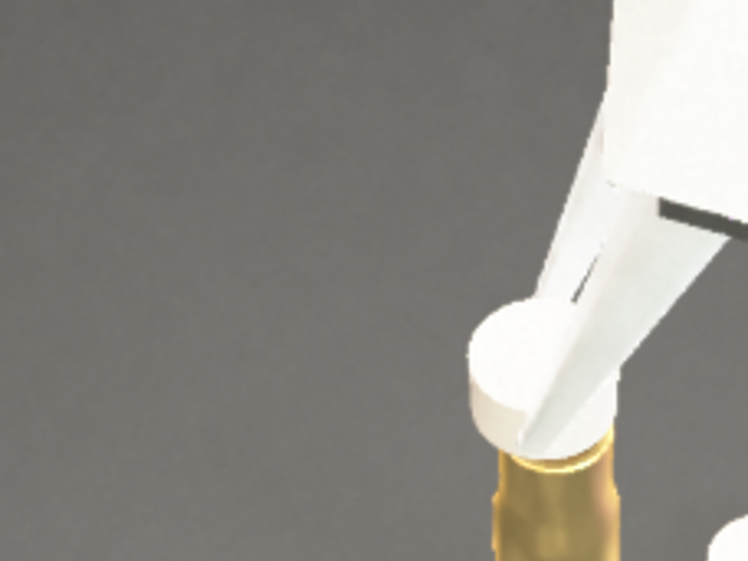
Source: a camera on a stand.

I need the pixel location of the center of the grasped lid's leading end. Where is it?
(543, 403)

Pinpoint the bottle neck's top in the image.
(555, 425)

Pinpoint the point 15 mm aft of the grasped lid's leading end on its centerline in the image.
(543, 358)

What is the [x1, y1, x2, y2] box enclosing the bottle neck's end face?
[499, 382, 611, 469]

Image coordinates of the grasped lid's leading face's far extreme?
(543, 348)

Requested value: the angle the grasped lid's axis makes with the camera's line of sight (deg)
39°

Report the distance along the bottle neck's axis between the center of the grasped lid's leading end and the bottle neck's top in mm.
6.9 mm

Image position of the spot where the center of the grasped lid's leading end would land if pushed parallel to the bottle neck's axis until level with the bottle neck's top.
(544, 423)

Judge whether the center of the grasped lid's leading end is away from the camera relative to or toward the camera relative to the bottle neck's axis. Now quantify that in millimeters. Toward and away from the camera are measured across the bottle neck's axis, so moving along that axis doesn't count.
Away, 0.6 mm

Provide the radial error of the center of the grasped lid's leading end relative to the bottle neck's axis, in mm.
2.6 mm
